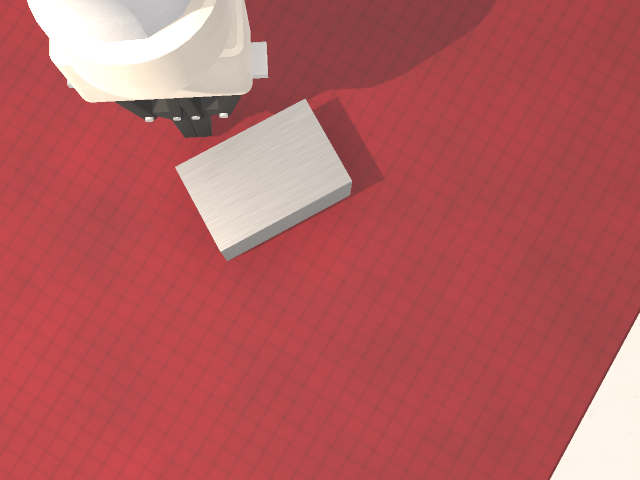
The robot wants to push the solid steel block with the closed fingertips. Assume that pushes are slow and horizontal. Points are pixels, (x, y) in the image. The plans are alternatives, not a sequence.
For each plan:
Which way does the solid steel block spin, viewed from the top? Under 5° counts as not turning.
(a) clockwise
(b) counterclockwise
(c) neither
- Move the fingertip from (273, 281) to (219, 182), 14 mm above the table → a
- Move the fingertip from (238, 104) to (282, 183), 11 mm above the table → a
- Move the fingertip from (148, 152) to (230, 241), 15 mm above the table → b
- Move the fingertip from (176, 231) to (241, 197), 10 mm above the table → c
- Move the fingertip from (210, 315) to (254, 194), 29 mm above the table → a
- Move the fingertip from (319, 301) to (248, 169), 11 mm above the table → a
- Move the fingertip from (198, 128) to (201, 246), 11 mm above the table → b
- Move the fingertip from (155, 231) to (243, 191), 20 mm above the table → c
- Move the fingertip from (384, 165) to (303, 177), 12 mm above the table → c
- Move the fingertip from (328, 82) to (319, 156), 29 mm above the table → a
